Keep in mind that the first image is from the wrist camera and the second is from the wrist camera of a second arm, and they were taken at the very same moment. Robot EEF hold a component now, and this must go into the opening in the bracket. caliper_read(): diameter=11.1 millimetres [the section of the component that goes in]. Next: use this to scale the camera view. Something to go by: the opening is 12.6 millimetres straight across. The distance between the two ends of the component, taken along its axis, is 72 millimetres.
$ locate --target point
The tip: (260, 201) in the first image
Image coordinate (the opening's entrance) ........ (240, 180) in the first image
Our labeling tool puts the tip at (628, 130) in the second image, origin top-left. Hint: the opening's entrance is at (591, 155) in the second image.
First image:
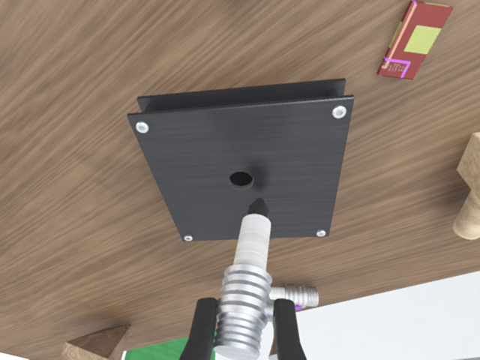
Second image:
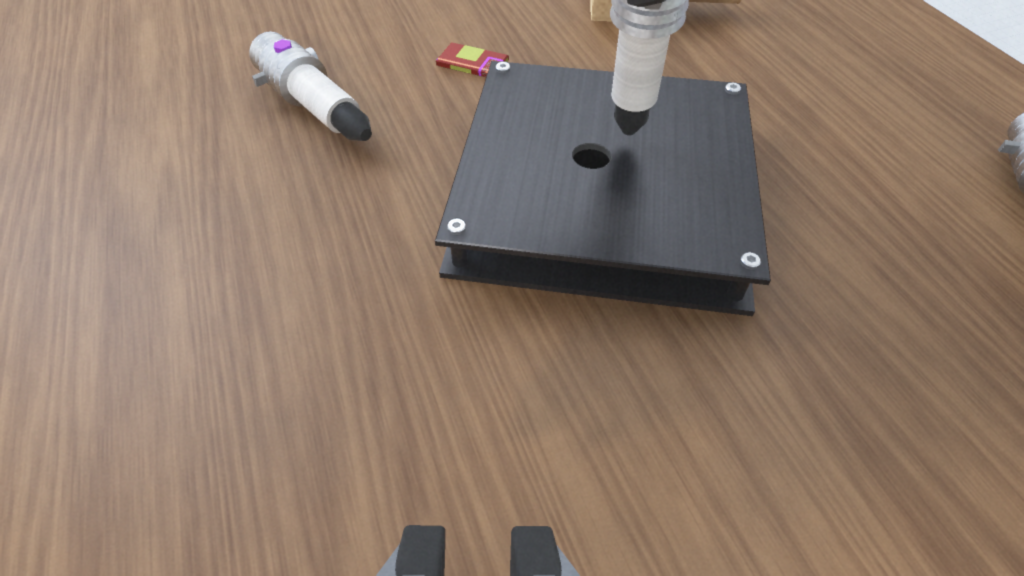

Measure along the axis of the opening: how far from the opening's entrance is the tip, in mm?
4.6 mm

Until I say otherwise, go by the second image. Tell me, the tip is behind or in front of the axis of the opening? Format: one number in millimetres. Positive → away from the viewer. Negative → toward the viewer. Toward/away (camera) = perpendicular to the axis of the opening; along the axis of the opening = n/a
9.5

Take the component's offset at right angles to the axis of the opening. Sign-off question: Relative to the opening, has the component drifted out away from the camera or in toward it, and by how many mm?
Out away from the camera, 9.5 mm

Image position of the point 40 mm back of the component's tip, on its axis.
(645, 25)

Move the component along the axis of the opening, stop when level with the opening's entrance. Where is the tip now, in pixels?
(626, 141)

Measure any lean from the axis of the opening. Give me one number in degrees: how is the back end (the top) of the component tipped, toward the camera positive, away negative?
+8°

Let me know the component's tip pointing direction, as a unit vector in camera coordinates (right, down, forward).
[0.04, 0.51, 0.86]

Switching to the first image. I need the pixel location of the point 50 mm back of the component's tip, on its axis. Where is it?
(245, 292)

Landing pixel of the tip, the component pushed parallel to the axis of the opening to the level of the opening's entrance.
(259, 194)

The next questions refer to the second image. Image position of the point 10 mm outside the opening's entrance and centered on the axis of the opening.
(594, 130)
